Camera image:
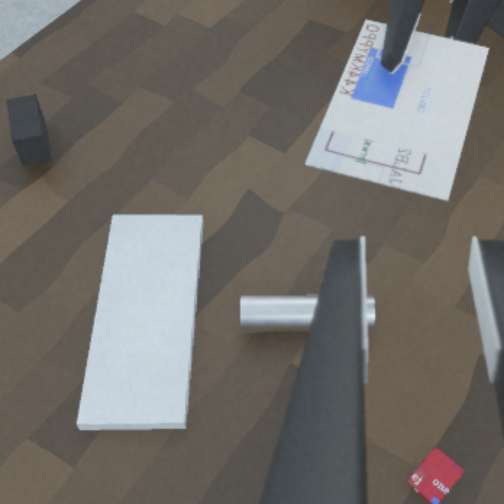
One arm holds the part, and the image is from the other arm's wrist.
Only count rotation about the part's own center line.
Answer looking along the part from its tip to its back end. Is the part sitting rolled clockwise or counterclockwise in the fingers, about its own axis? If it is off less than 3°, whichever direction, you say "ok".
counterclockwise
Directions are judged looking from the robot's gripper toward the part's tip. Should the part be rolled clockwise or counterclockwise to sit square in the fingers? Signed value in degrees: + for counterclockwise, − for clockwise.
27
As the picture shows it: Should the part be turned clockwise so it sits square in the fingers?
yes
